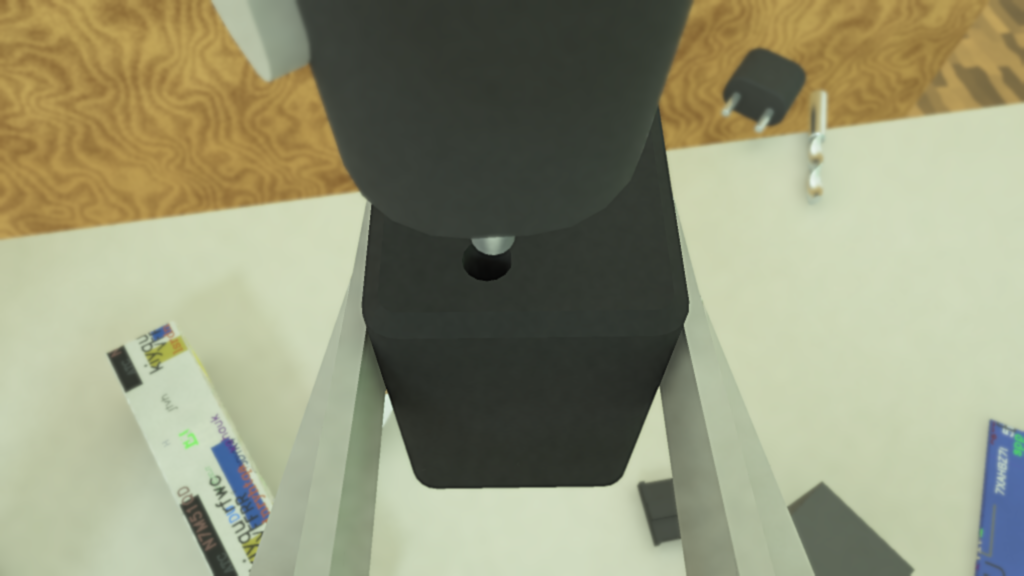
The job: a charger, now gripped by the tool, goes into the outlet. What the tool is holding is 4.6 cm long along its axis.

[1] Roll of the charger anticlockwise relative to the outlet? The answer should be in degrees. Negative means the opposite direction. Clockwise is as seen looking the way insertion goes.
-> 3.9
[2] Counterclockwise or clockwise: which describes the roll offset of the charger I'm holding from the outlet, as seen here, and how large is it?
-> Counterclockwise, 3.9°.
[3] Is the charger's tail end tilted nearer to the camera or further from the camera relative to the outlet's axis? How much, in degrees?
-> 9.9° nearer
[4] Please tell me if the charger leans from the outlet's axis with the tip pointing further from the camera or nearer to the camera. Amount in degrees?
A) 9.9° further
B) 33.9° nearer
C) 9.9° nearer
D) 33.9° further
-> A
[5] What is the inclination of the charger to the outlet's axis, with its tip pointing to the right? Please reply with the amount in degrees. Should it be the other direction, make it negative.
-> -0.8
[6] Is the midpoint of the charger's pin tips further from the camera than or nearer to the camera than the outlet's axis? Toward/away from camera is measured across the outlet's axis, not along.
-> Nearer
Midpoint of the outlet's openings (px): [487, 192]
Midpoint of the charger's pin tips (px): [486, 153]
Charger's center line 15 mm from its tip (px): [485, 61]
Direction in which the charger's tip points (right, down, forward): [-0.03, 0.37, 0.93]
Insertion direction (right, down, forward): [0.00, 0.52, 0.85]
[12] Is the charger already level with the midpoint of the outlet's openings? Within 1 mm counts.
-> No
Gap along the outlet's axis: 10 mm
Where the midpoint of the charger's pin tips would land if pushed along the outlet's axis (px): [488, 214]
